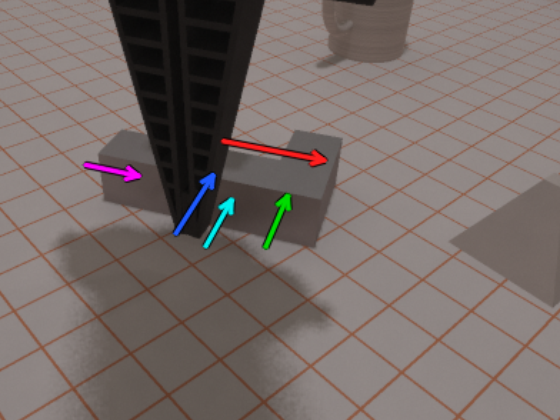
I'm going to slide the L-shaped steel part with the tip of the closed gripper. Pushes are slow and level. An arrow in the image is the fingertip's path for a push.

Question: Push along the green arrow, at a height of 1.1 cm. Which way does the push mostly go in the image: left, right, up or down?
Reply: up

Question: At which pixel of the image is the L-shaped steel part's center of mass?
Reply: (235, 182)

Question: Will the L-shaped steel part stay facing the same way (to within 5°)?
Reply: No
